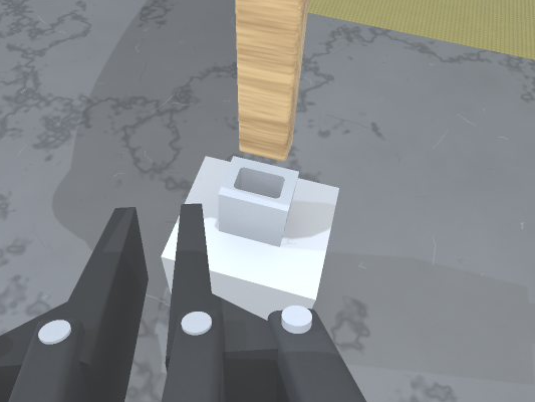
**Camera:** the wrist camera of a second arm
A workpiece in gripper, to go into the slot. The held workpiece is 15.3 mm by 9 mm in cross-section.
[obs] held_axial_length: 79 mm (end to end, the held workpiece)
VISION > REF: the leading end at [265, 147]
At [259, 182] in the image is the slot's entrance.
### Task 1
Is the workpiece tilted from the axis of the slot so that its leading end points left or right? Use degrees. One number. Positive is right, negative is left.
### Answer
3
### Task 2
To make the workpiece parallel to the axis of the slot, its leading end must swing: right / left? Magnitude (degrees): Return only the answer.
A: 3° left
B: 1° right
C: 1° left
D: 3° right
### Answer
A
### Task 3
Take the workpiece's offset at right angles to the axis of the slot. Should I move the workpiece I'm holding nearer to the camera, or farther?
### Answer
I should move it nearer.
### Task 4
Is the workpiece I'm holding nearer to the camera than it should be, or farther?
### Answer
It's farther than it should be.
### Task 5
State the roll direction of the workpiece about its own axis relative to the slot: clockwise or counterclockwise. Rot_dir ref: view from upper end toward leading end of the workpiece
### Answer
clockwise
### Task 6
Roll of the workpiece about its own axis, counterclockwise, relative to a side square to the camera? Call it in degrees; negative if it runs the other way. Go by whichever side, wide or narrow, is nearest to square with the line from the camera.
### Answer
-15
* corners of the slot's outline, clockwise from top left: [240, 166], [285, 177], [279, 199], [232, 187]
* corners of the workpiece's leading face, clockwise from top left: [248, 134], [290, 144], [283, 161], [241, 151]
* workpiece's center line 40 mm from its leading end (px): [271, 26]
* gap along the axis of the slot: 12.4 mm
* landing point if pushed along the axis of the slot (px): [262, 173]
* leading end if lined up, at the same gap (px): [262, 157]
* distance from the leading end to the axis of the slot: 4.3 mm
